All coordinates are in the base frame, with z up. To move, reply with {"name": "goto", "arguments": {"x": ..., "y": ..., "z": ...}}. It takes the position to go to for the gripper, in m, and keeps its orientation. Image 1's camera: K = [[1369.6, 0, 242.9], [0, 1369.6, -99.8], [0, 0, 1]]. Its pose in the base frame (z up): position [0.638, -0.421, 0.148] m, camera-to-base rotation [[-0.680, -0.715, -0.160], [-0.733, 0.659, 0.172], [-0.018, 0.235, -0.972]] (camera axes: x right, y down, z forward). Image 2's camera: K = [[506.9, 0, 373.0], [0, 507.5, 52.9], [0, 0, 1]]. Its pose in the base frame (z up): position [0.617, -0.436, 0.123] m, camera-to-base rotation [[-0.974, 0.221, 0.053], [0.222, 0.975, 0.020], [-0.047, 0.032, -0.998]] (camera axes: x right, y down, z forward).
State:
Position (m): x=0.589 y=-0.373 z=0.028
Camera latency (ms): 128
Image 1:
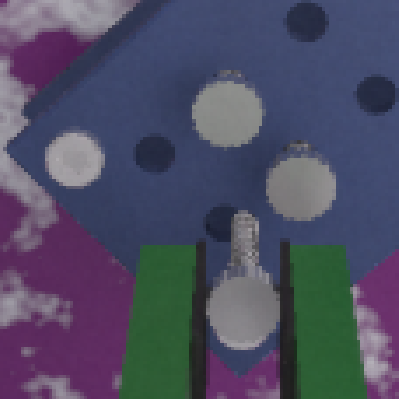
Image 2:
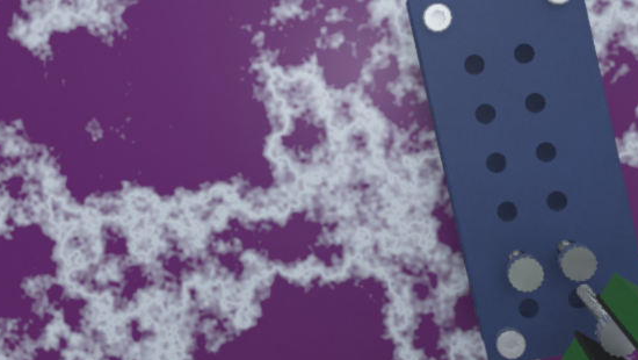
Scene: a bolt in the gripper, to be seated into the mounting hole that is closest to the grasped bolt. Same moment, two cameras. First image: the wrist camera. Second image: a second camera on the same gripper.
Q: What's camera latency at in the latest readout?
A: 128 ms
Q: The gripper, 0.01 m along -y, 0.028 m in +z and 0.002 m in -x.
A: {"name": "goto", "arguments": {"x": 0.587, "y": -0.383, "z": 0.056}}
